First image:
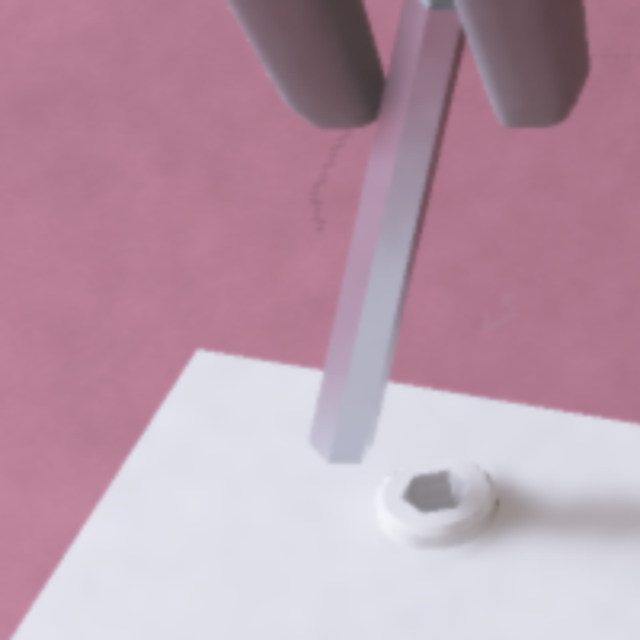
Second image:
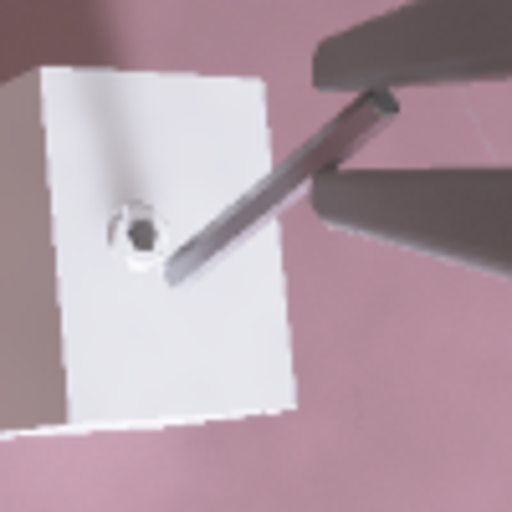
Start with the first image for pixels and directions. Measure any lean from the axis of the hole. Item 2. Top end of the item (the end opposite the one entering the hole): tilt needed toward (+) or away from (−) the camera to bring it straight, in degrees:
-9°
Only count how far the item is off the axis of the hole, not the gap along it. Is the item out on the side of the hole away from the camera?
Yes
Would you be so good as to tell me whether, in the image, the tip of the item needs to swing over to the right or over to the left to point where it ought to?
It needs to swing 15° over to the right.
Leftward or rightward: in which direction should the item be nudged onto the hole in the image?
Rightward
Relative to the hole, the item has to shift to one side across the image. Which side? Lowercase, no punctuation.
right
